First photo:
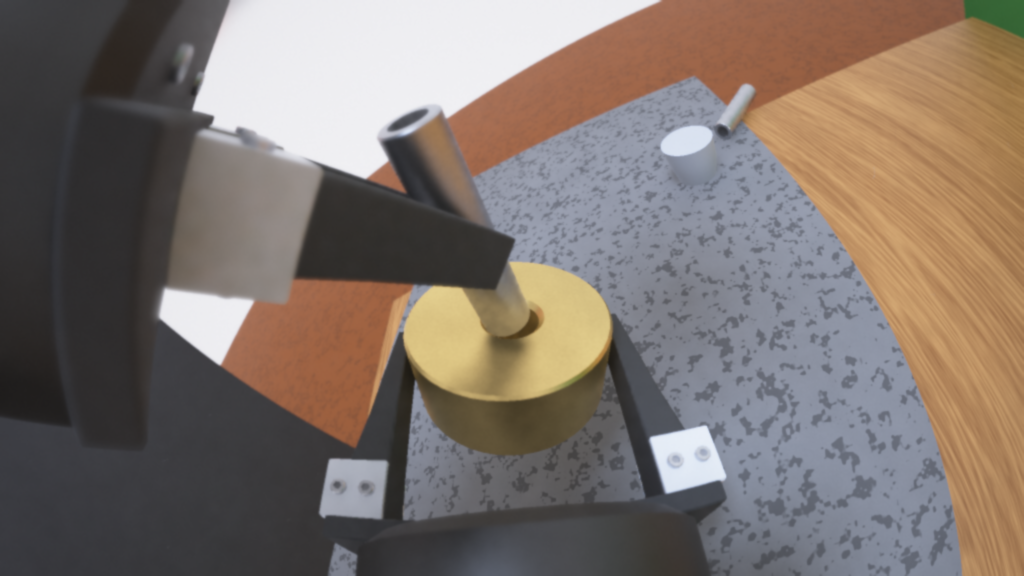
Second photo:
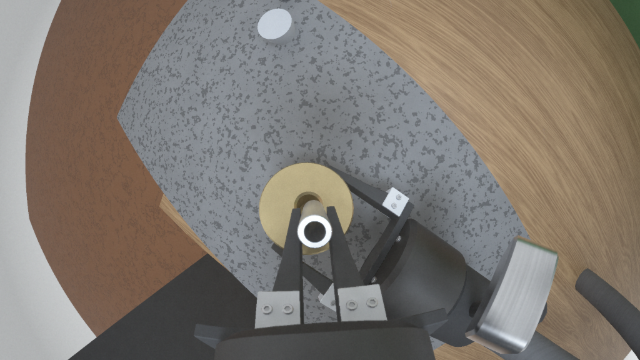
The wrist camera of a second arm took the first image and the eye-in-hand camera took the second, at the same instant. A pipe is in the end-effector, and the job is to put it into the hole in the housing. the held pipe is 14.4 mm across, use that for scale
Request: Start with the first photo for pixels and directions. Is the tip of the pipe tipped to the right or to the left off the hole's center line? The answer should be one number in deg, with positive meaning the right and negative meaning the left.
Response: 14.8

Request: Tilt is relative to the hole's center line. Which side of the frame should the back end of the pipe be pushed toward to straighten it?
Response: Right

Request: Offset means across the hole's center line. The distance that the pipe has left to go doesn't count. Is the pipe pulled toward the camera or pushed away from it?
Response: pulled

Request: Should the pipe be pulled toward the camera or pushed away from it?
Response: pushed

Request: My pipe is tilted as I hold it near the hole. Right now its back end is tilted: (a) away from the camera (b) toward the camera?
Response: b

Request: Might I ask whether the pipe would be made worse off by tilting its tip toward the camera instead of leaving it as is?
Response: No
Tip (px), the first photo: (506, 316)
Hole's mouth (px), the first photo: (512, 317)
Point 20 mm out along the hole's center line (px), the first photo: (508, 263)
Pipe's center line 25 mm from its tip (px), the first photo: (476, 257)
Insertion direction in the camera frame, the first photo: [0.05, 0.82, 0.57]
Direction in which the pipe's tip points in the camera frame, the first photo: [0.29, 0.65, 0.70]
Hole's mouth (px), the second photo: (308, 205)
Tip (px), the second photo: (313, 210)
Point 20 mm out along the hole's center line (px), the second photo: (307, 198)
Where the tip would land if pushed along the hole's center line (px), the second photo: (313, 211)
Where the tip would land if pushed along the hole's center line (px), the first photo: (507, 328)
